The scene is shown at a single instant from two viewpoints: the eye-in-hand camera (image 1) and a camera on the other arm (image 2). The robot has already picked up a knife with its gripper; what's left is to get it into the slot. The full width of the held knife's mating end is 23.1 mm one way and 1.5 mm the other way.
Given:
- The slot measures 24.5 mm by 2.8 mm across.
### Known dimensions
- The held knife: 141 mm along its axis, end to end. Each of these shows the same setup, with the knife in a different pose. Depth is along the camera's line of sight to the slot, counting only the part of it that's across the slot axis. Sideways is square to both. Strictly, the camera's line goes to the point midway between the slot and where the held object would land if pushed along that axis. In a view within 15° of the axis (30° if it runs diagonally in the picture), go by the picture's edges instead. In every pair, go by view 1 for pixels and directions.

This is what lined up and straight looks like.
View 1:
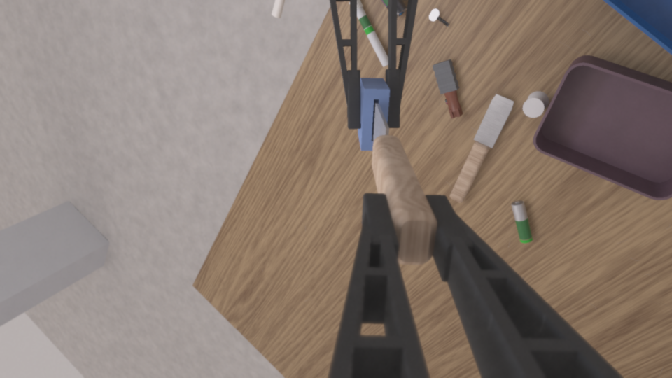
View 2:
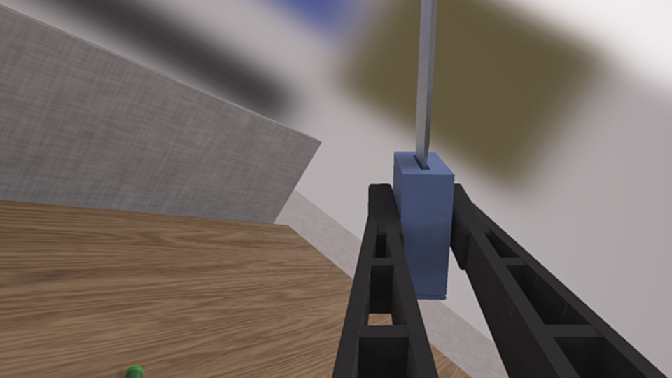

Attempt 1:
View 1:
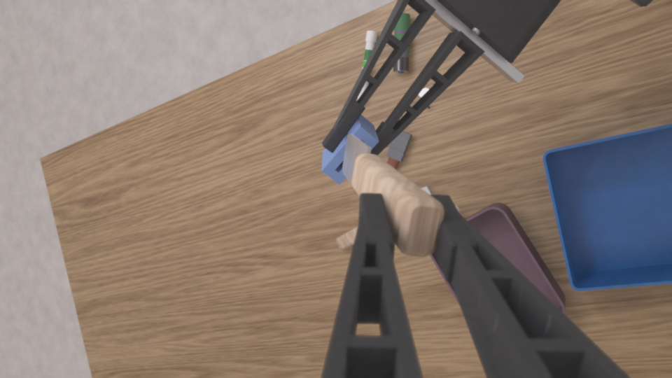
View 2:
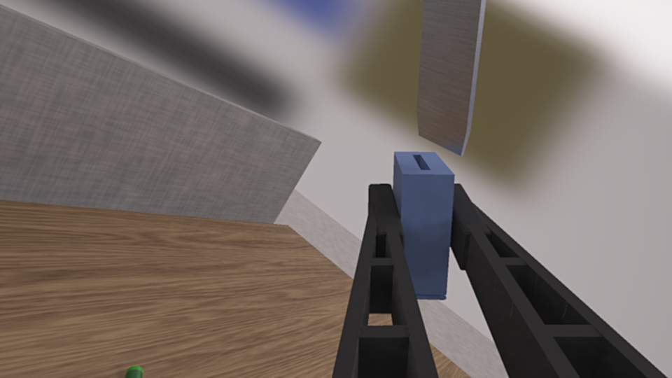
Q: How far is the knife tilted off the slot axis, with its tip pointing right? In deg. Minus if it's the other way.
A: -9
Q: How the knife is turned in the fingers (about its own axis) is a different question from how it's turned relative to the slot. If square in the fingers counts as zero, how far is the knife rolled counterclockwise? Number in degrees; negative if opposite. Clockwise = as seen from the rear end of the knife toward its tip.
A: -7
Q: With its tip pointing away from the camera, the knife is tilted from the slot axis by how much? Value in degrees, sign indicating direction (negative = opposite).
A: +8
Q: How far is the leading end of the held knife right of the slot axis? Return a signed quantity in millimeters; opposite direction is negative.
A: -2
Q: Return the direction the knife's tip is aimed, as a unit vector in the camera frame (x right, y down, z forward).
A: [-0.14, -0.24, 0.96]
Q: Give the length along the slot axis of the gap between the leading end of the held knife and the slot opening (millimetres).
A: 6 mm

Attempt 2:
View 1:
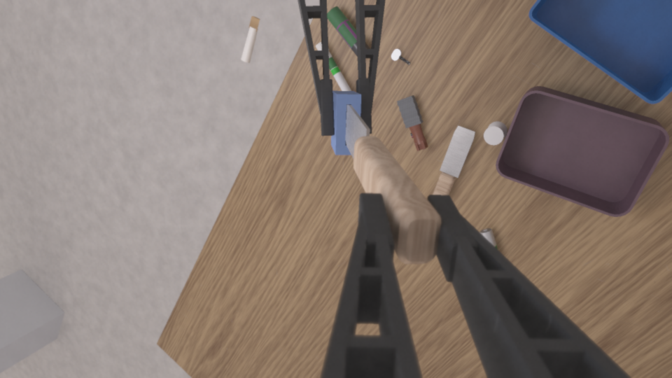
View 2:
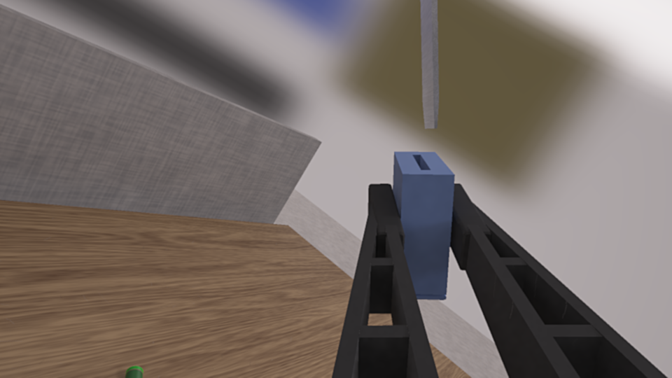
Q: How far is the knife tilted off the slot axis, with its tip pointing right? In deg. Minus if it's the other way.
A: -3
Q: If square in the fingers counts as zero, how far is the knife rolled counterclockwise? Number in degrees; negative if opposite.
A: 0
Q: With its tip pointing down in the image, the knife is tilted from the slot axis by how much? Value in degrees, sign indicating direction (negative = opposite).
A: -7
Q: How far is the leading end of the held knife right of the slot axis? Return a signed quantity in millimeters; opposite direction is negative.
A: -2
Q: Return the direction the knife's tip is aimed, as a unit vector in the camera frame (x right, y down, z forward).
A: [-0.13, -0.38, 0.92]
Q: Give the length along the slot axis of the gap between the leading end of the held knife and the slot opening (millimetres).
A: 11 mm

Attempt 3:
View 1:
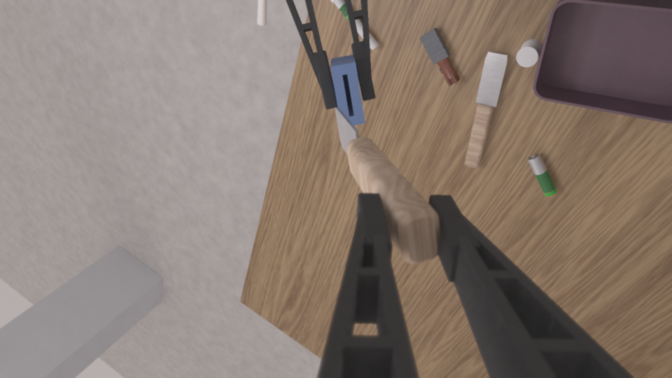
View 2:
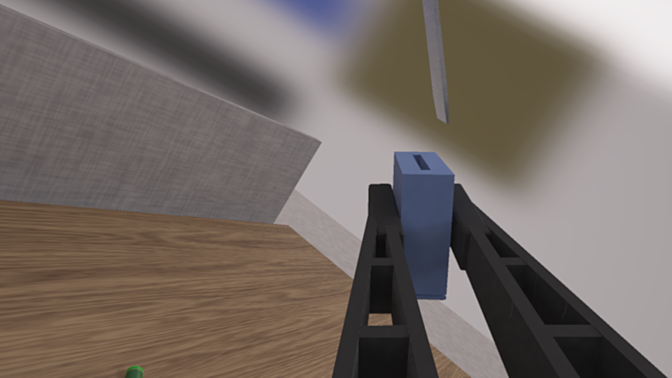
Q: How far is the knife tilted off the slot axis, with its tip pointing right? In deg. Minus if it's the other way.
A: -9
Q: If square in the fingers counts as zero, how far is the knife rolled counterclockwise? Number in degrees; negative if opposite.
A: +11
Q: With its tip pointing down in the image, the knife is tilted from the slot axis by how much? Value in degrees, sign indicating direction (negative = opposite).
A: +1
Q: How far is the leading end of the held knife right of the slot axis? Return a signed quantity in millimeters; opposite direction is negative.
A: -6
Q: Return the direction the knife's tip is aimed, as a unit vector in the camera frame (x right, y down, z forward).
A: [-0.17, -0.36, 0.92]
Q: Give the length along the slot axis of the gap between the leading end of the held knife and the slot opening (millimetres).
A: 11 mm

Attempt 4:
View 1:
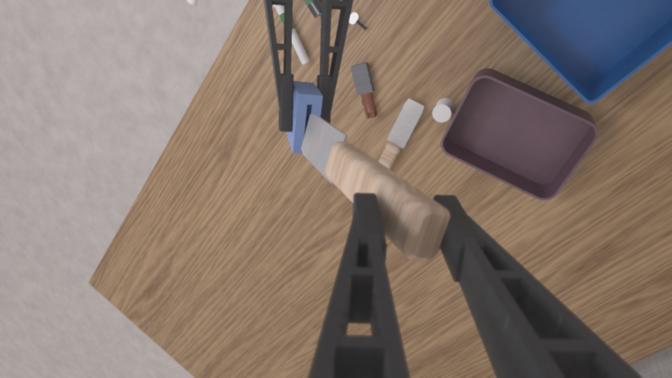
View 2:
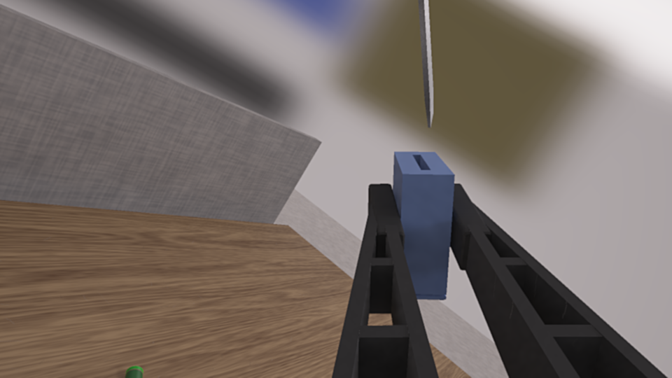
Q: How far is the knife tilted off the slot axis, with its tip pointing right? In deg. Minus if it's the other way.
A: -9
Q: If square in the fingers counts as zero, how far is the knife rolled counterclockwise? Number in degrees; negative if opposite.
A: -15
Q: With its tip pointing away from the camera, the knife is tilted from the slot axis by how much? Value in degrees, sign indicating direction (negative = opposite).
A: +1
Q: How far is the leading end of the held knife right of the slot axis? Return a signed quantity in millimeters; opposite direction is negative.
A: -2
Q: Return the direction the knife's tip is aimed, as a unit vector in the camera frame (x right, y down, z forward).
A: [-0.31, -0.33, 0.89]
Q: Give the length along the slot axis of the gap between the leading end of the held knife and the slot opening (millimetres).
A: 13 mm
